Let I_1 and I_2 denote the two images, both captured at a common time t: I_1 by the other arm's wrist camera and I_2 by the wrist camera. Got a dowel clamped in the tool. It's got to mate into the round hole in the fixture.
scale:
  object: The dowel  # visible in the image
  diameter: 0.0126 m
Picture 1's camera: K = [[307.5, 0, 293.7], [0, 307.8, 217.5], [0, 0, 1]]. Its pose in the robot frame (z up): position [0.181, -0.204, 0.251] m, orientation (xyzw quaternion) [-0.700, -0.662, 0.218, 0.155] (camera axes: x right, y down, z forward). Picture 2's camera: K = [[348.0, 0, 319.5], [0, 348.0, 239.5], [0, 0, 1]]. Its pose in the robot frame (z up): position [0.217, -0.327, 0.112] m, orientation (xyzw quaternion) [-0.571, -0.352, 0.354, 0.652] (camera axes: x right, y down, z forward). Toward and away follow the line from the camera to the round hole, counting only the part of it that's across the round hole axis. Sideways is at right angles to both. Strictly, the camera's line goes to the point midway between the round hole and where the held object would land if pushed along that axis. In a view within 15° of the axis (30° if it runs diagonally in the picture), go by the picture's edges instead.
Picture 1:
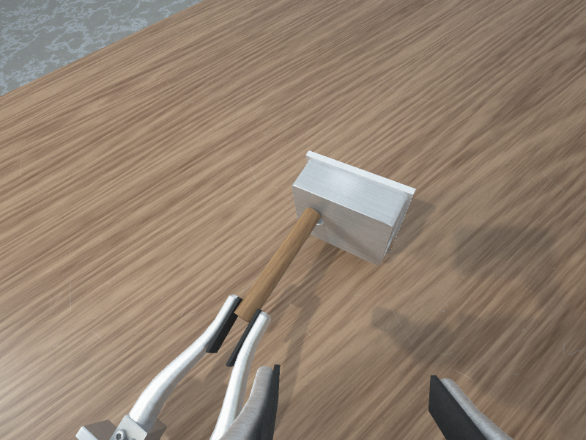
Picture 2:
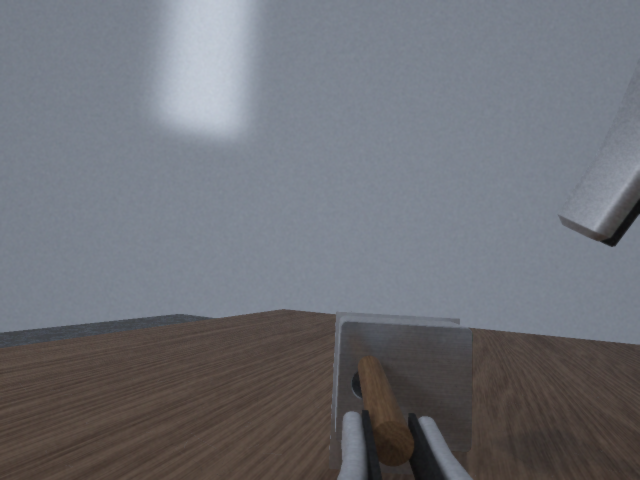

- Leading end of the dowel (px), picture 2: (369, 367)
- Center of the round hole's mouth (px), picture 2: (366, 384)
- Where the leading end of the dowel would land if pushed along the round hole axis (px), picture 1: (313, 212)
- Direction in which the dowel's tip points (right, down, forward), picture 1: [0.53, -0.76, 0.38]
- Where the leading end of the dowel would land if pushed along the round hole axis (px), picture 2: (369, 367)
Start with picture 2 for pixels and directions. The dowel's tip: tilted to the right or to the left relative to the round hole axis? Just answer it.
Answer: Right
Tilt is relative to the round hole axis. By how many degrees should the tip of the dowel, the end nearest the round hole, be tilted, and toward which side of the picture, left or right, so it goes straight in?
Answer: 2° to the left
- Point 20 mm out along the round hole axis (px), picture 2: (371, 397)
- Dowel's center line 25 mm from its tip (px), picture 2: (373, 381)
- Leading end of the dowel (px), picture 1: (313, 213)
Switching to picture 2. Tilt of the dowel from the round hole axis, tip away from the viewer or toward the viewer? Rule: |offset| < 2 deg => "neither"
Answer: neither
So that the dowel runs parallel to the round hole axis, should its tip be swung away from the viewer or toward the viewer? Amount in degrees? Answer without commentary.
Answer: 1 deg toward
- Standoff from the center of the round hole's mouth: 1 mm
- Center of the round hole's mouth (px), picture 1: (313, 217)
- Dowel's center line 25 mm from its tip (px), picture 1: (294, 241)
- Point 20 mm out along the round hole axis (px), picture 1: (299, 239)
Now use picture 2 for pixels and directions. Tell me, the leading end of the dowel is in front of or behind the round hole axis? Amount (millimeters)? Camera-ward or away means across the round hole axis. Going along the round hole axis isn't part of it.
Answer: 8 mm in front
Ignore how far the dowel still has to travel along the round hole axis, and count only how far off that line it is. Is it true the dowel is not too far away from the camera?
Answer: Yes
